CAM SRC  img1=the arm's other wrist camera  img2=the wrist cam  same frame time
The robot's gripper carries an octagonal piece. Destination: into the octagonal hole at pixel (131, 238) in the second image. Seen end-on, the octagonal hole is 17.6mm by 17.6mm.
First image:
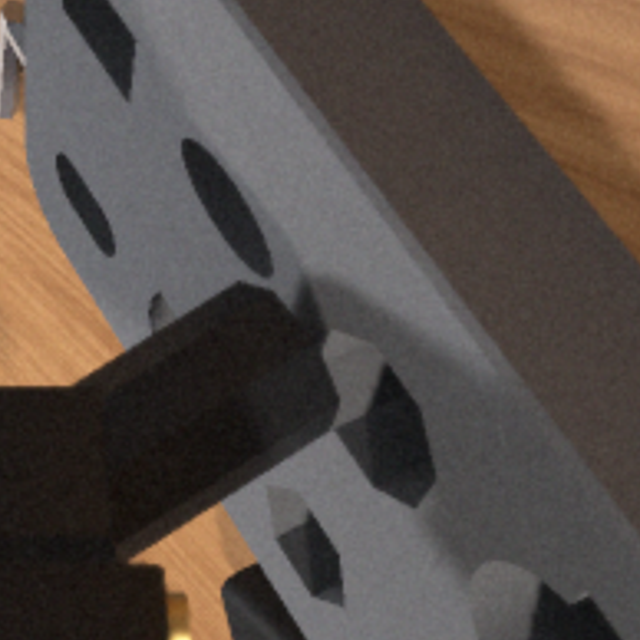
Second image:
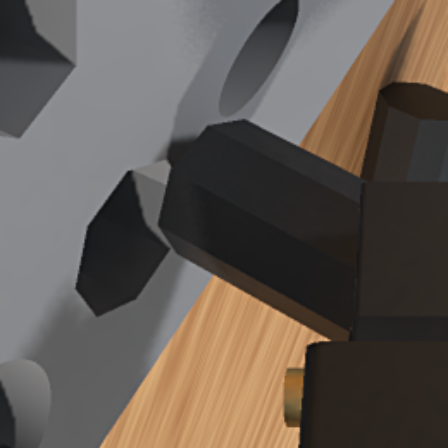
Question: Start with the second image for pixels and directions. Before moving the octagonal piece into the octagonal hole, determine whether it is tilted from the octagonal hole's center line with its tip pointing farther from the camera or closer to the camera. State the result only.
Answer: farther
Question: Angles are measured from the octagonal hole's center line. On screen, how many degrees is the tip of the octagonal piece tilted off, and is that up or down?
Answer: 3.9°, up
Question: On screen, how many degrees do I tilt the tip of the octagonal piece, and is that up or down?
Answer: 3.9°, down
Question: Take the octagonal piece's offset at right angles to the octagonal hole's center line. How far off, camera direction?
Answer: 3.8 mm too far from the camera.
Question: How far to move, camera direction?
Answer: 3.8 mm toward the camera.
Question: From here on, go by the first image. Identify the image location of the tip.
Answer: [284, 355]
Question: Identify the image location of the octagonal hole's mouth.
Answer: [373, 419]
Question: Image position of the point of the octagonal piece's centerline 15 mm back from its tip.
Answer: [157, 436]
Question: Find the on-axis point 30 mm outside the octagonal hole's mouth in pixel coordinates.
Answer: [96, 556]
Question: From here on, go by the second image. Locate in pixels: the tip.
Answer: [210, 186]
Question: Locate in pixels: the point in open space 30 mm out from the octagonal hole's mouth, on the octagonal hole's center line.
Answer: [370, 348]
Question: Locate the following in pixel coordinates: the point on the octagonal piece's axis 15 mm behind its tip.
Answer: [316, 243]
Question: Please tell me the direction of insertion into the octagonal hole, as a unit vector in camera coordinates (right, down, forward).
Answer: [-0.89, -0.39, 0.21]
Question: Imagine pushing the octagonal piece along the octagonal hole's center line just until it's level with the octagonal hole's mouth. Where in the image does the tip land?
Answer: [180, 173]
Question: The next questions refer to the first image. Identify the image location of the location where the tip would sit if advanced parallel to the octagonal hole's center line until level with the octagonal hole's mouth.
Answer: [320, 338]
